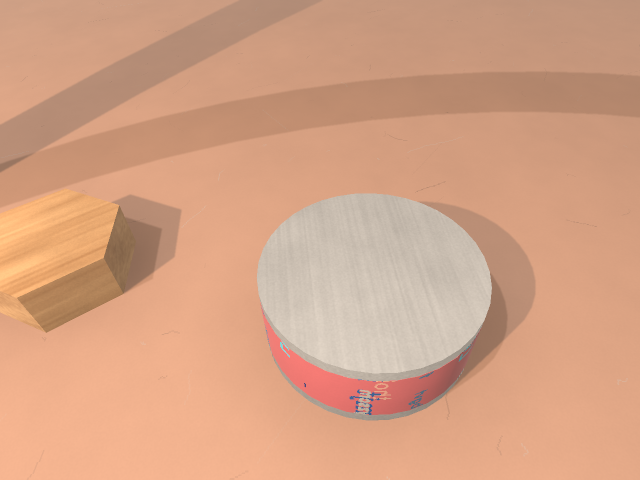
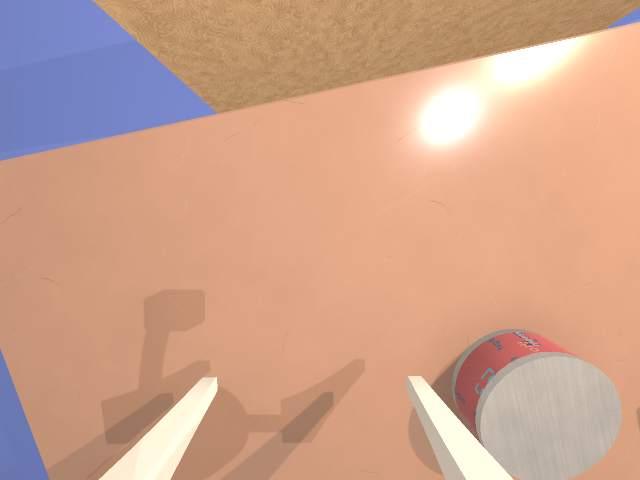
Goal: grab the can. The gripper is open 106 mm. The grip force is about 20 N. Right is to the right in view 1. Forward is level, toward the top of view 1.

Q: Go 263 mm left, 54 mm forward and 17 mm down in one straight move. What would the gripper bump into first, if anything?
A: The can
